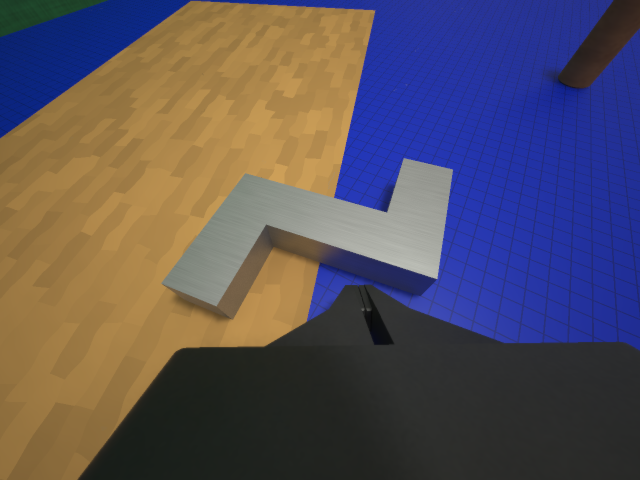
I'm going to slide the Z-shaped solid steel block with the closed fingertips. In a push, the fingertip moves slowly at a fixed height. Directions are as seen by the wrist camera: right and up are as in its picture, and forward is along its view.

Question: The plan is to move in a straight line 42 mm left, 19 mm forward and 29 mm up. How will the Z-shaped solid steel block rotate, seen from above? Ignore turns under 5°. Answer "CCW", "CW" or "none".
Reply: CW

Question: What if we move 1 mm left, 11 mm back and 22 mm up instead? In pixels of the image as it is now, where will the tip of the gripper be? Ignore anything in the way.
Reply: [358, 239]

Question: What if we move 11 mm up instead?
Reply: [357, 267]

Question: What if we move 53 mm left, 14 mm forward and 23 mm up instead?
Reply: [235, 236]

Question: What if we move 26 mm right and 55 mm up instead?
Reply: [423, 157]
